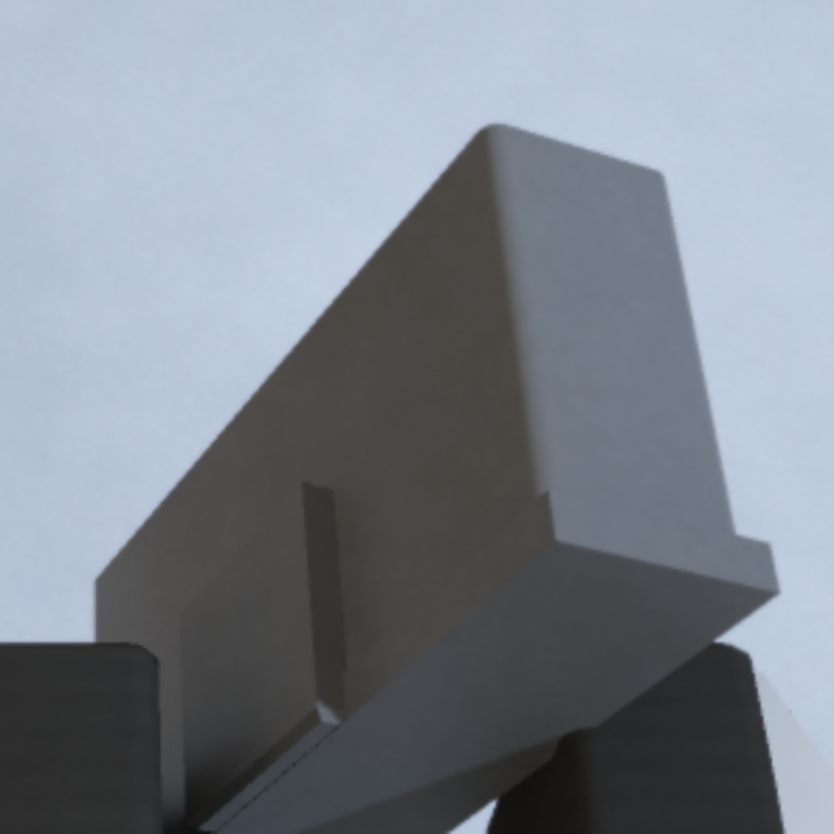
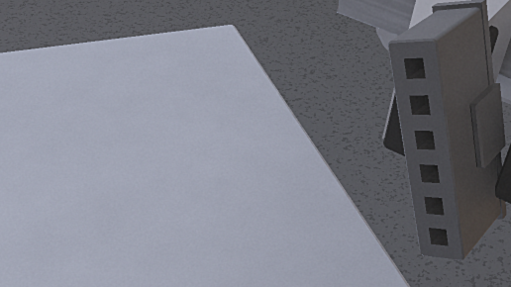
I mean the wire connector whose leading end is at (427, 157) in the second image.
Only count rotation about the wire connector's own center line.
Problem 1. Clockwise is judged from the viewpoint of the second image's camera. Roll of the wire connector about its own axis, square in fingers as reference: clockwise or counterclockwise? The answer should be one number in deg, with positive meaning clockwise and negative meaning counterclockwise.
-23
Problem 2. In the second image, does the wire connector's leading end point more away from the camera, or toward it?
Toward
